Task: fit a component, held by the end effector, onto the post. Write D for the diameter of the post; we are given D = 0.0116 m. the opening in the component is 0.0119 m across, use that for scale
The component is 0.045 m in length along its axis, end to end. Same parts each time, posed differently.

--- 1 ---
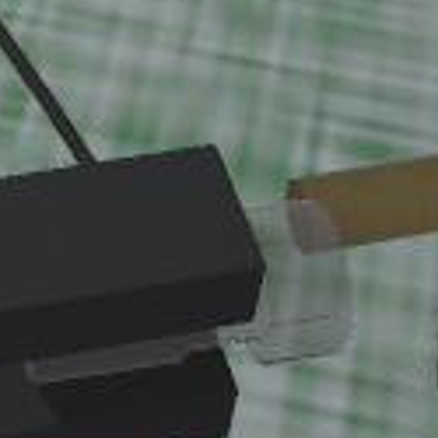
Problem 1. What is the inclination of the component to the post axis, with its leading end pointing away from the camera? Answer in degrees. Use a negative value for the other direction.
1
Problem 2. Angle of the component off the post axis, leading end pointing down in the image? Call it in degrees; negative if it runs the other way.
1
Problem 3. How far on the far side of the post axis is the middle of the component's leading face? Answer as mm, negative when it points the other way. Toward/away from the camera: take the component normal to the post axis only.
-6.6

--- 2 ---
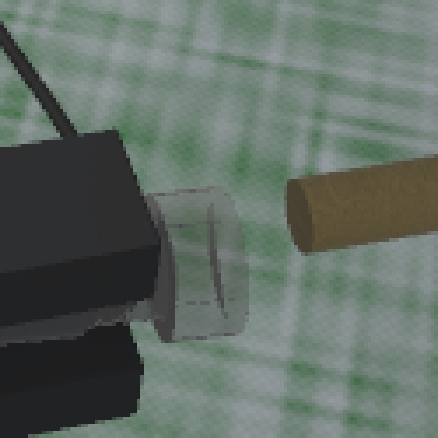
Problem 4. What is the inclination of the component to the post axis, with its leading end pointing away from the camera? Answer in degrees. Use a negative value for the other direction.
-2
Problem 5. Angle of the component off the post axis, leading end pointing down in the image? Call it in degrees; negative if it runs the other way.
3
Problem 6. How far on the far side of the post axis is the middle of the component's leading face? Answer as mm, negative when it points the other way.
3.8

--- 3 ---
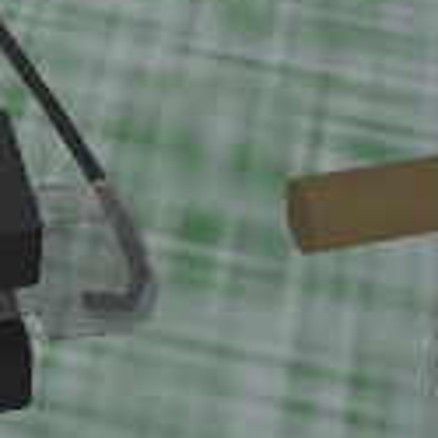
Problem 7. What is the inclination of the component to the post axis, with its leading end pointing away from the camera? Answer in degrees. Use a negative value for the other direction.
6
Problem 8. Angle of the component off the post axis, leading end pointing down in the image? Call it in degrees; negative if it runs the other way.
4
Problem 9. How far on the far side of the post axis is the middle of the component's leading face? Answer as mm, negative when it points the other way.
0.7

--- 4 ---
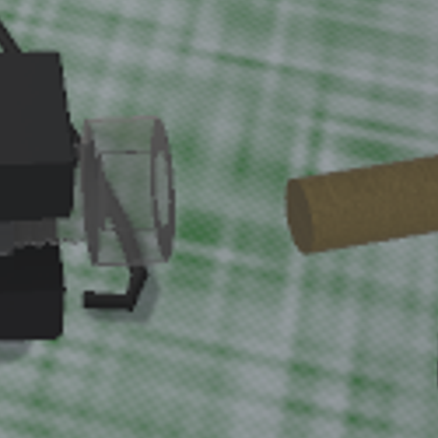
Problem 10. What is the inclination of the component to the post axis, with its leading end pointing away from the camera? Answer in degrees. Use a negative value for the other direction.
-5
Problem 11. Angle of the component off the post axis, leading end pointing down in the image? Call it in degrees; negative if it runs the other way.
6
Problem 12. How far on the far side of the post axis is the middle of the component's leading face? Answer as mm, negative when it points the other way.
6.3

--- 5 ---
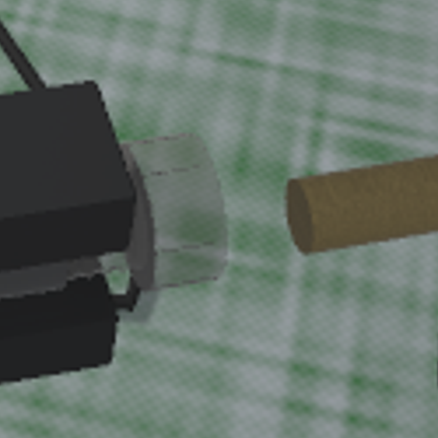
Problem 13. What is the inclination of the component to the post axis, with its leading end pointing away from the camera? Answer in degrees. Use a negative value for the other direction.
0
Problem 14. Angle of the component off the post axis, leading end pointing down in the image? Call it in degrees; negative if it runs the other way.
0
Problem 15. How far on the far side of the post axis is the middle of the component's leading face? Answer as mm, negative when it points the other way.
3.4

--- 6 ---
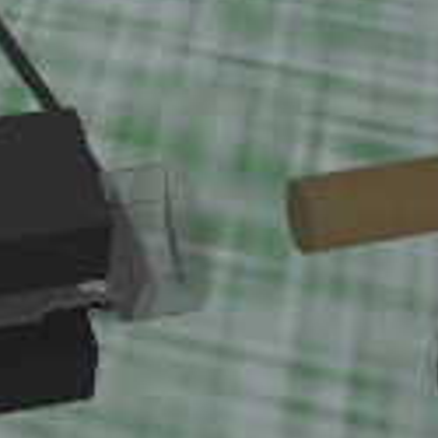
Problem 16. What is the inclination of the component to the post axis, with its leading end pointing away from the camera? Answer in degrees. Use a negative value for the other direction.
0
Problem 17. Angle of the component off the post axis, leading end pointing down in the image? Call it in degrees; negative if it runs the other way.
0

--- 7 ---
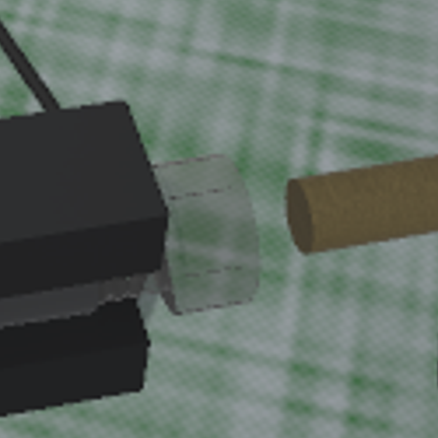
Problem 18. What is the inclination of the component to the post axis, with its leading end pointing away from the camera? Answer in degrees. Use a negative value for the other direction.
0
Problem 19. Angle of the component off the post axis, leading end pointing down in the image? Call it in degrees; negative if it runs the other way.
0
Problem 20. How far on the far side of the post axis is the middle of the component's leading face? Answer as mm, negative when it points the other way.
0.0

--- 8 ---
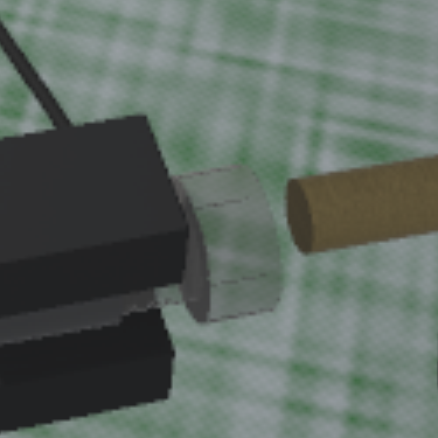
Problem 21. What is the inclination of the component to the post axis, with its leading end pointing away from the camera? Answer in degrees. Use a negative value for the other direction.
-2
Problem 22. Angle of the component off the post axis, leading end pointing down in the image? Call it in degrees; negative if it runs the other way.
-1
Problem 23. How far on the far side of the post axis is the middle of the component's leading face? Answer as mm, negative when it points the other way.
2.4
